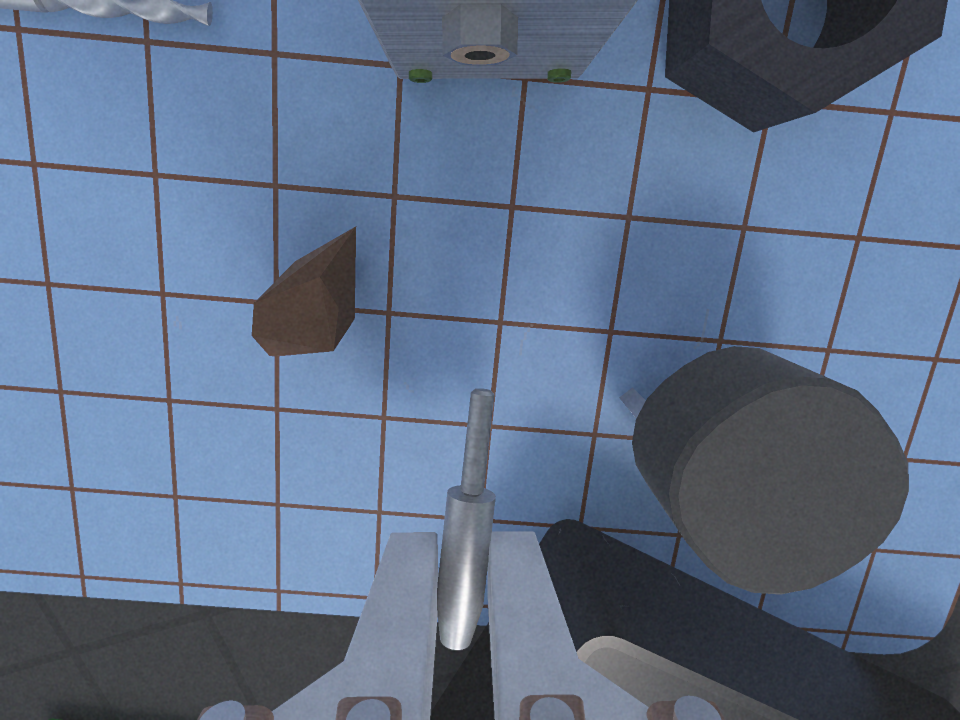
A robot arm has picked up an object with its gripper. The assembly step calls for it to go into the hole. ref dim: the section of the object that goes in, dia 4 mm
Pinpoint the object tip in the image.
(483, 389)
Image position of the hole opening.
(480, 55)
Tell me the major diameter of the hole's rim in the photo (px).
31
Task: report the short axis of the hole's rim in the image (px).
10
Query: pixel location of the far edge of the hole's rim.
(480, 60)
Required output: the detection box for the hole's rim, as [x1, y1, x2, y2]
[464, 50, 495, 60]
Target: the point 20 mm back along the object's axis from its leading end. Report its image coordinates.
(470, 505)
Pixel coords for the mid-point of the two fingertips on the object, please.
(462, 566)
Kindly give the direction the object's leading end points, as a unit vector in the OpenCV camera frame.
[0.11, -0.99, -0.09]
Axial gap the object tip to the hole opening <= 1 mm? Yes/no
no
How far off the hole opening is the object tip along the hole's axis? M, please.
0.050 m
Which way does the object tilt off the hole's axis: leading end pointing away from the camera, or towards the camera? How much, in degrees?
9 degrees away
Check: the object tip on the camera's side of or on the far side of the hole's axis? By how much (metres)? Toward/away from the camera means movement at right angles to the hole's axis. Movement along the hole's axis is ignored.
0.000 m
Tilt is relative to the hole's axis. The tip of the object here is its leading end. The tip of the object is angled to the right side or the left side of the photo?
It is angled to the right side.
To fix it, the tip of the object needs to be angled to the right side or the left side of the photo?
It needs to be angled to the left side.
